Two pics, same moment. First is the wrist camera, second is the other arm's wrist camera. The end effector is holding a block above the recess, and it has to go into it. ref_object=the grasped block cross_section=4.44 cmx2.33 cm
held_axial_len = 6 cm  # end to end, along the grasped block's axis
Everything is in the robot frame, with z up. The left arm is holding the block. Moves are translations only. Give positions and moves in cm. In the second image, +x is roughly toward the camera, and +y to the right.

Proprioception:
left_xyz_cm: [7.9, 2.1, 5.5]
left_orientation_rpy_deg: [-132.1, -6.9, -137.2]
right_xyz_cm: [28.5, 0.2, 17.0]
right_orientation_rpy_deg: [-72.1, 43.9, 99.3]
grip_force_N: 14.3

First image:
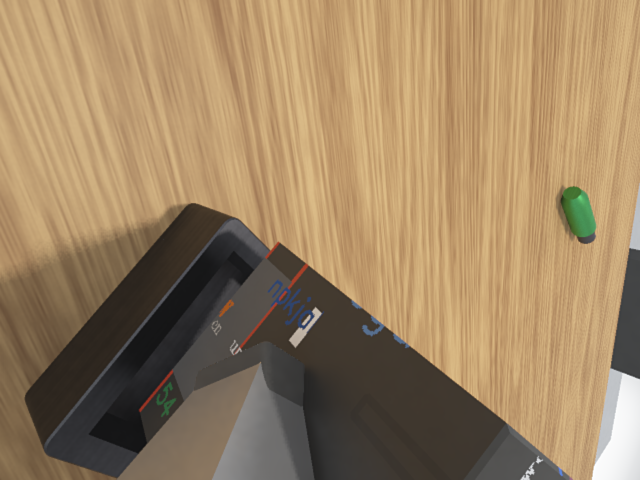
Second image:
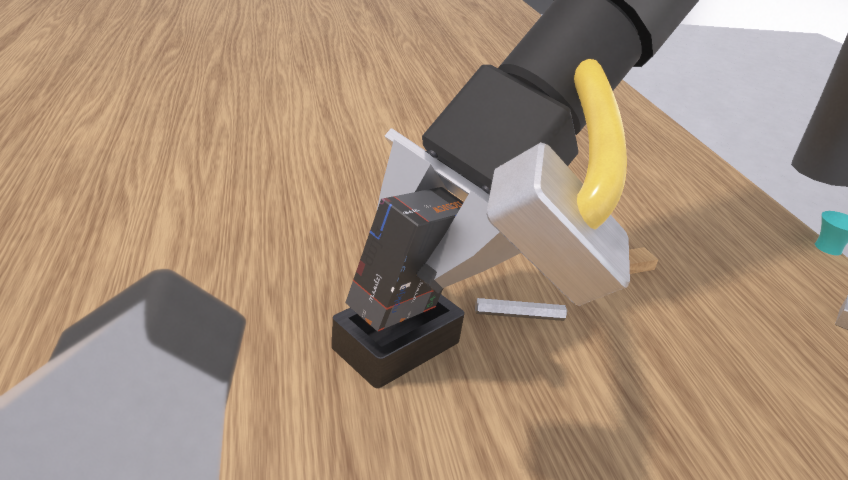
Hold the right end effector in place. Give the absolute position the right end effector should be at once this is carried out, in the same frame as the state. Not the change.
[28.5, 0.2, 17.0]
